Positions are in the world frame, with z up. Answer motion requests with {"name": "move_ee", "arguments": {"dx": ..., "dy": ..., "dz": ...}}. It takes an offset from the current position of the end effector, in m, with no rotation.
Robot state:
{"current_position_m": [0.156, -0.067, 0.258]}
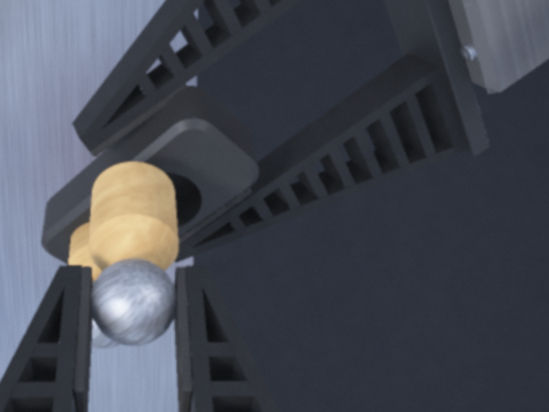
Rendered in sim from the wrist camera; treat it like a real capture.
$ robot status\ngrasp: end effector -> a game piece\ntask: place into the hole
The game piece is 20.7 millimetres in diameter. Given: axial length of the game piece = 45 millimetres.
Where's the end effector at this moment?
[0.156, -0.067, 0.258]
